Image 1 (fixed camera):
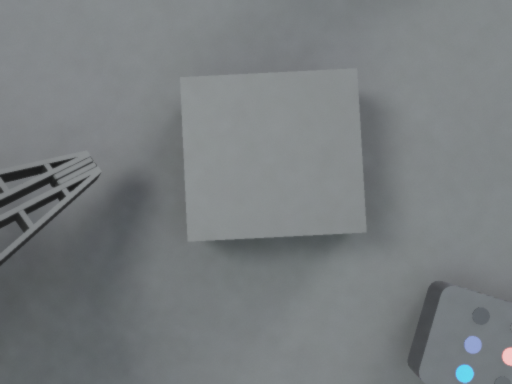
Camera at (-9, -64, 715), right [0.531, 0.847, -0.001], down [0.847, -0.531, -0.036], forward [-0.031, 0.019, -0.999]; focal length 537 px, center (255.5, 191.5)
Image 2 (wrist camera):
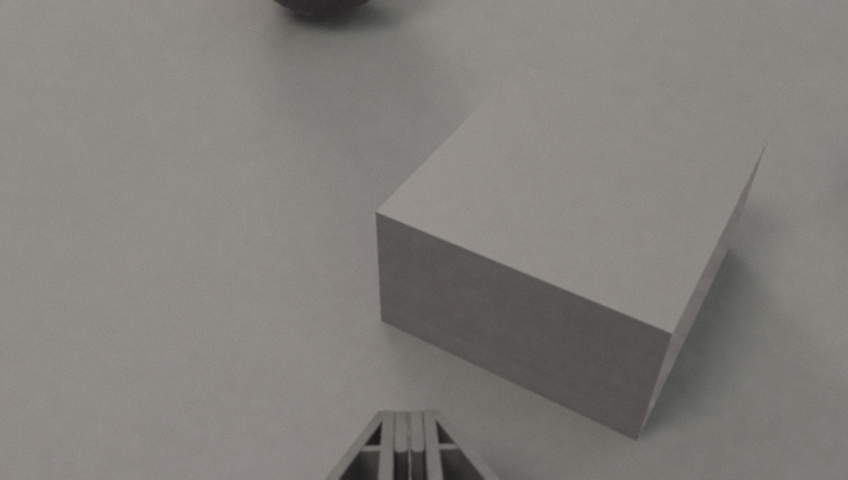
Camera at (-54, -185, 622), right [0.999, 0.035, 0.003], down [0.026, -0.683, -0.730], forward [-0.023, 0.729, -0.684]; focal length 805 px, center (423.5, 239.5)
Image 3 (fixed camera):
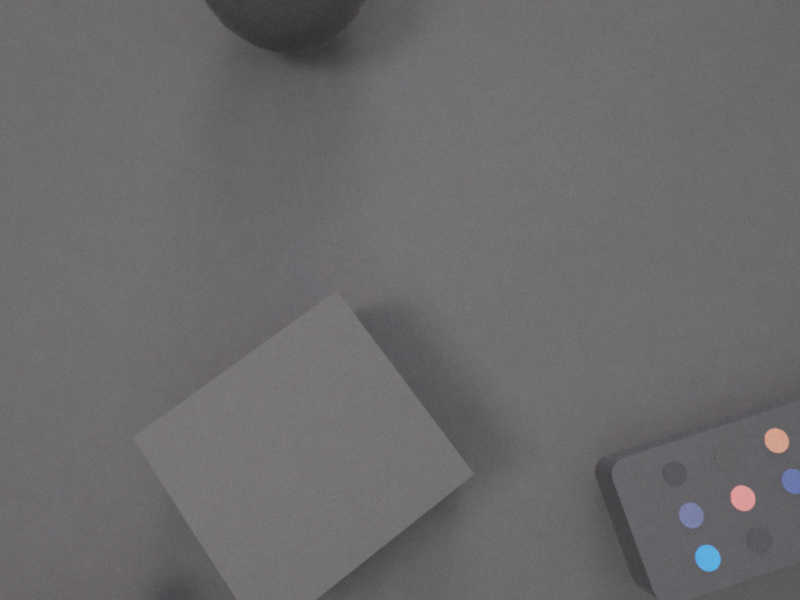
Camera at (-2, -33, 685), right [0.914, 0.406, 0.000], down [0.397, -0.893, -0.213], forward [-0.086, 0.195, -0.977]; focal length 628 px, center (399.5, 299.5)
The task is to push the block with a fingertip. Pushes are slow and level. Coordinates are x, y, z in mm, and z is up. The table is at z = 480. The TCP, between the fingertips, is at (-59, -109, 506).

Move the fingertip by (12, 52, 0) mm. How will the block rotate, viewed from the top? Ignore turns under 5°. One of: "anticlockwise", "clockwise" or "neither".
clockwise

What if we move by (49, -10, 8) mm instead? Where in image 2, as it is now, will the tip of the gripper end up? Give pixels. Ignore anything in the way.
(731, 469)
